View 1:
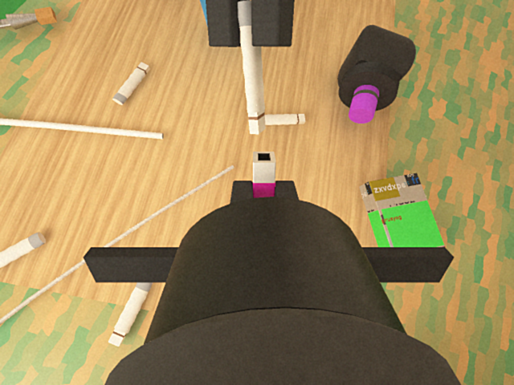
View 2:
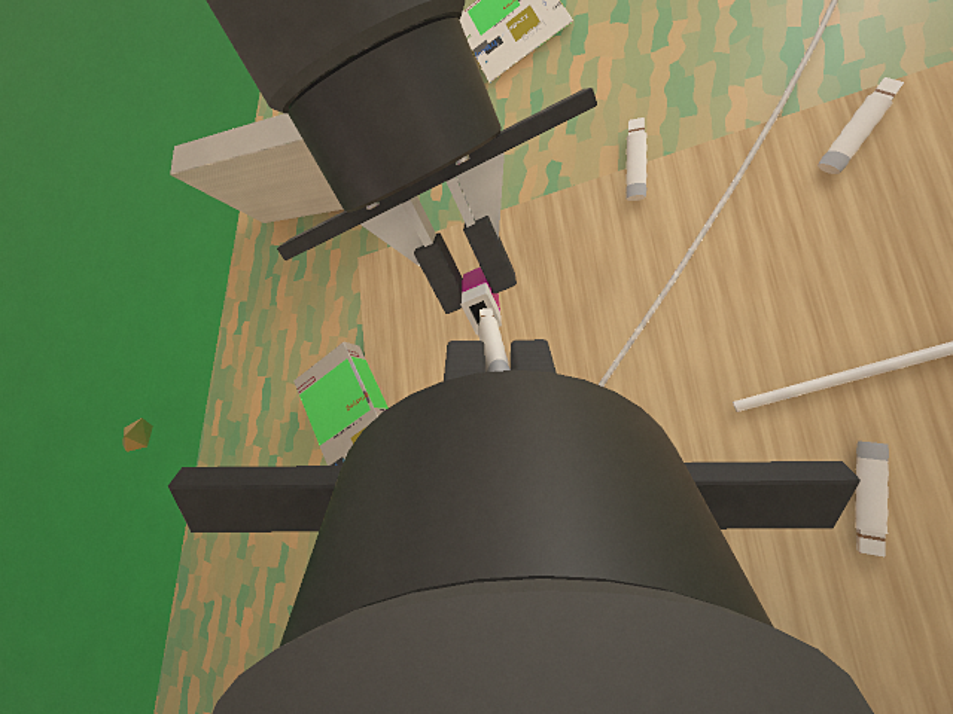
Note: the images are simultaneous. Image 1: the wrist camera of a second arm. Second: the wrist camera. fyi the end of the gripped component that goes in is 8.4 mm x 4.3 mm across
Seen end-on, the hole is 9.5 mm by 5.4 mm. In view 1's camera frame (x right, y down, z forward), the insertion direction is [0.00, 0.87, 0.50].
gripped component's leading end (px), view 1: (257, 131)
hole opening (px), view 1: (264, 156)
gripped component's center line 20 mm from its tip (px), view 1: (254, 83)
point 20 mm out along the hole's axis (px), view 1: (264, 115)
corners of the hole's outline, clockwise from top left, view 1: (258, 153), (268, 153), (270, 160), (258, 160)
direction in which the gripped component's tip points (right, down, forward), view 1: [0.08, 0.85, 0.51]
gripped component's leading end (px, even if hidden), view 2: (485, 319)
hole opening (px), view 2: (481, 314)
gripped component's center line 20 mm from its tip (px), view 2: (491, 344)
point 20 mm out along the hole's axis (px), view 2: (482, 339)
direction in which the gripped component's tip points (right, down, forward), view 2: [-0.06, -0.47, 0.88]
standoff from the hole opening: 13.9 mm
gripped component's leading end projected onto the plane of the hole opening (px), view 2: (485, 303)
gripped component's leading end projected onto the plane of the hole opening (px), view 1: (257, 159)
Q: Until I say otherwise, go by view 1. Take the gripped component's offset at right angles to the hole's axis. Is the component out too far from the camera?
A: No
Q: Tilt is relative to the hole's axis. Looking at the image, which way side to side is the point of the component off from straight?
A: Right
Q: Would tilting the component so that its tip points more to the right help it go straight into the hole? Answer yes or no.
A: no
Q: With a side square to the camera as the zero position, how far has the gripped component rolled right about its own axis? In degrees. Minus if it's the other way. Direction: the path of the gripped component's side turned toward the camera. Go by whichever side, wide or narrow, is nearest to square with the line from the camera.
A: -24
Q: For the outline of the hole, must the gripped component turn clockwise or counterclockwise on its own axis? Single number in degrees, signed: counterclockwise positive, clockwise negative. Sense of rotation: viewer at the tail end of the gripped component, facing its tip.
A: 24
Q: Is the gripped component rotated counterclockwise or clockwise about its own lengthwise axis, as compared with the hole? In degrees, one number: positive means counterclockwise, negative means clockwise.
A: -24
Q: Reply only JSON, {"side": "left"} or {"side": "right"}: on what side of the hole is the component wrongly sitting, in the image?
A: {"side": "left"}
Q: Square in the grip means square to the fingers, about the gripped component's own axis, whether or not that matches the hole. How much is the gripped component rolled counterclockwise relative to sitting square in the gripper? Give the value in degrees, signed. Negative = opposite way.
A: 0
